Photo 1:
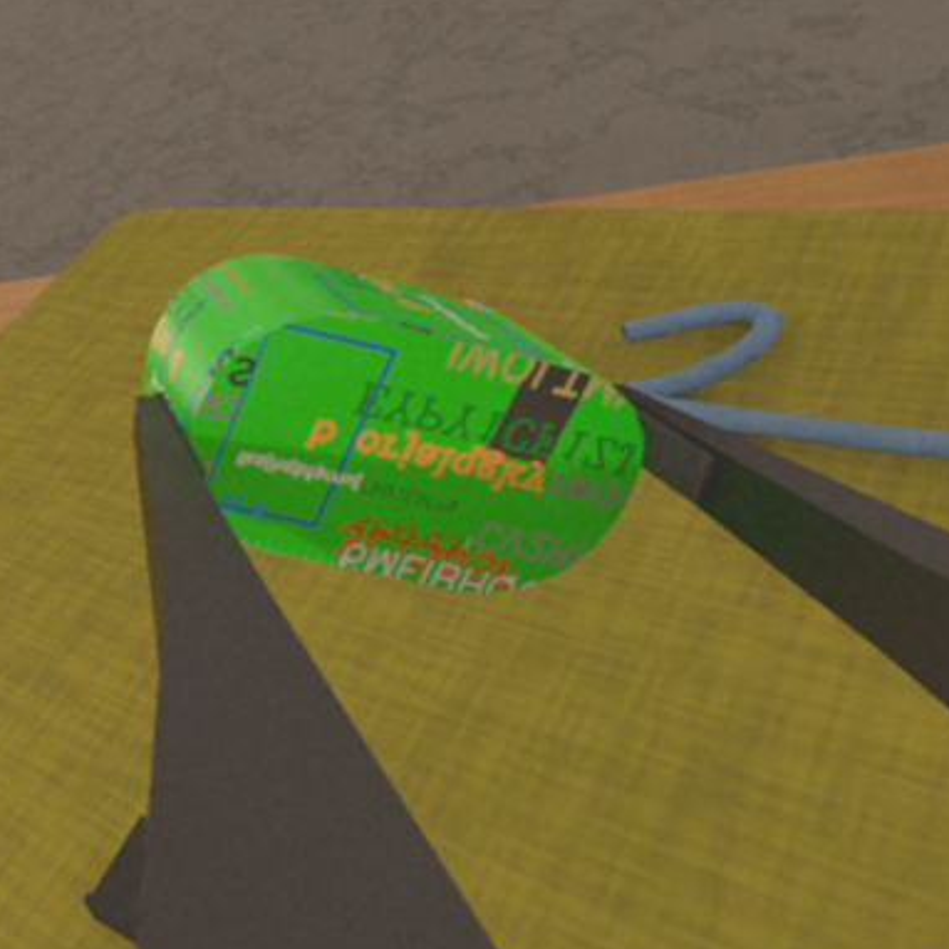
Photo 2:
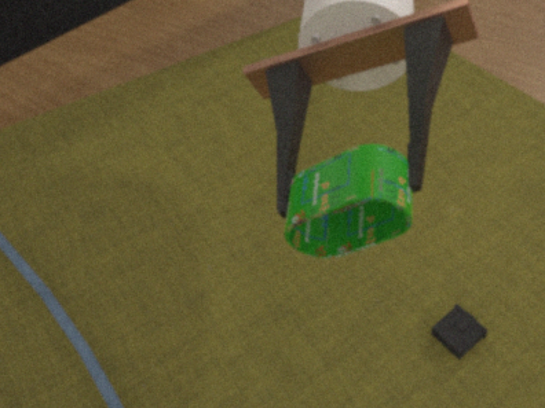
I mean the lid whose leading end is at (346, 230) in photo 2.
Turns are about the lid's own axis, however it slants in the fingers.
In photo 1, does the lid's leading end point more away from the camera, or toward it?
Away
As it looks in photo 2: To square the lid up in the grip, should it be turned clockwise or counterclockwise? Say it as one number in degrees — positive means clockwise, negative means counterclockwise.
15
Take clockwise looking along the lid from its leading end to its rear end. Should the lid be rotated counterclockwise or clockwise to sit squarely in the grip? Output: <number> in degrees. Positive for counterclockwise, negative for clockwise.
-15
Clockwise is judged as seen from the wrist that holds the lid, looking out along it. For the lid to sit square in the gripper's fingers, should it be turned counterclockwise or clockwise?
Counterclockwise
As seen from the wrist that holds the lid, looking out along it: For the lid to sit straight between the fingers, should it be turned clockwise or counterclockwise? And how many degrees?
Counterclockwise, 15°
